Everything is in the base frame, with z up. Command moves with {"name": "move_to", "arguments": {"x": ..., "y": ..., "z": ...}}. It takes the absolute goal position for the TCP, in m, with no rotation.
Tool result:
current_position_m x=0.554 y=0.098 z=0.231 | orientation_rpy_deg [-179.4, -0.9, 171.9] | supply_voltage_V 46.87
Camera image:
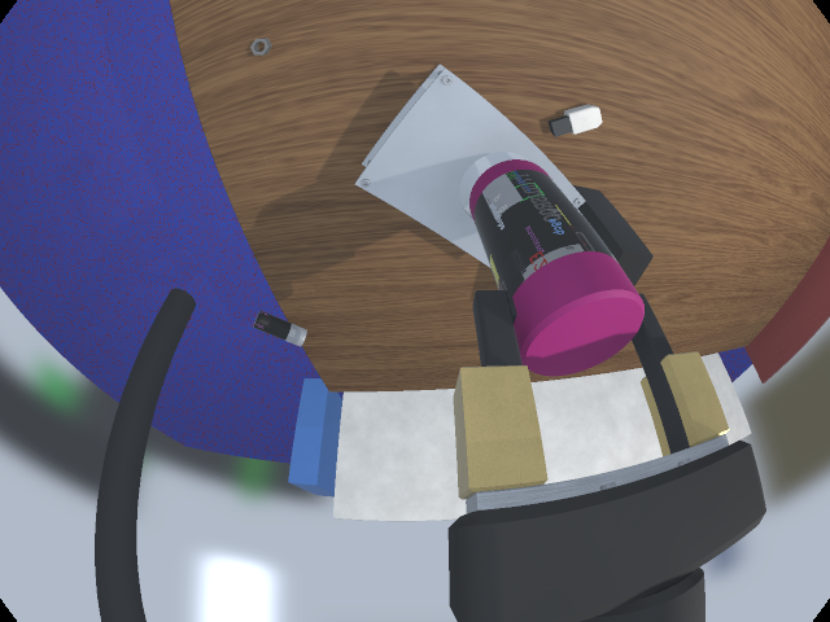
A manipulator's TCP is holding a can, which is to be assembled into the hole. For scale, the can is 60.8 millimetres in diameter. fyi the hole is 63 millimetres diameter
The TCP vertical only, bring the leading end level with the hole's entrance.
{"name": "move_to", "arguments": {"x": 0.554, "y": 0.098, "z": 0.215}}
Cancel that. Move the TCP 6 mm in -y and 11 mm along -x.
{"name": "move_to", "arguments": {"x": 0.543, "y": 0.092, "z": 0.231}}
